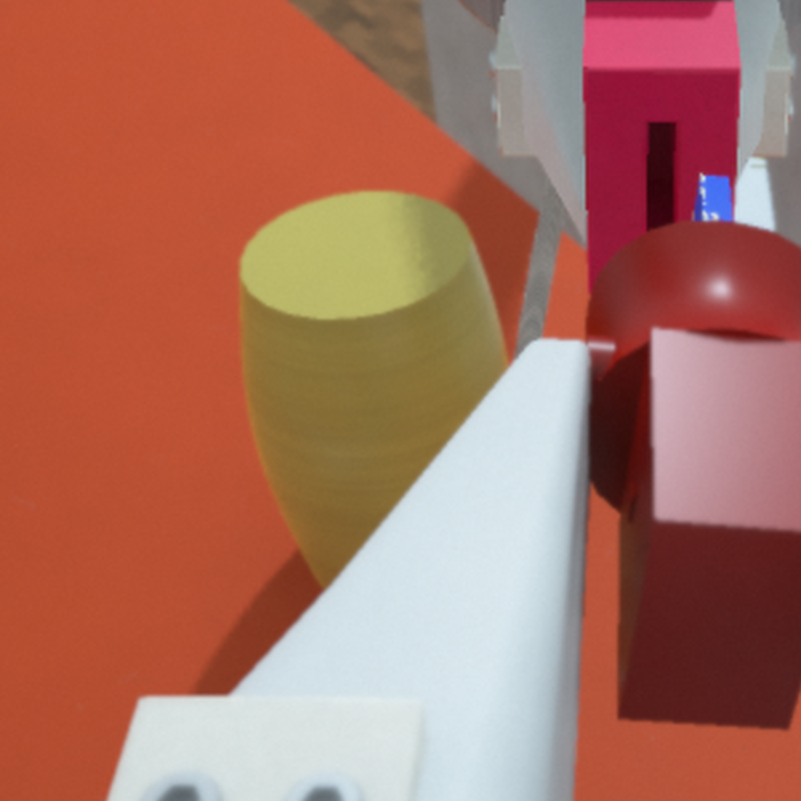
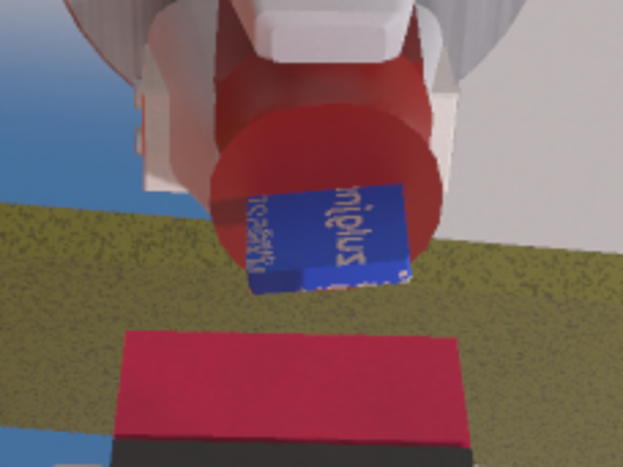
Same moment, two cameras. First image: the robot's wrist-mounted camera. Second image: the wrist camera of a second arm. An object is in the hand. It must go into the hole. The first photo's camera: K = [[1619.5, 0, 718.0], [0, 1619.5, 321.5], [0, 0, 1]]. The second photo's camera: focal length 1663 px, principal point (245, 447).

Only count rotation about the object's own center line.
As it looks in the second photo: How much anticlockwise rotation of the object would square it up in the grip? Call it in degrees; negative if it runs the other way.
-7

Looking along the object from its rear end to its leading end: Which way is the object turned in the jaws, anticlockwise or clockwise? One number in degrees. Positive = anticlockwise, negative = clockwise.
-7
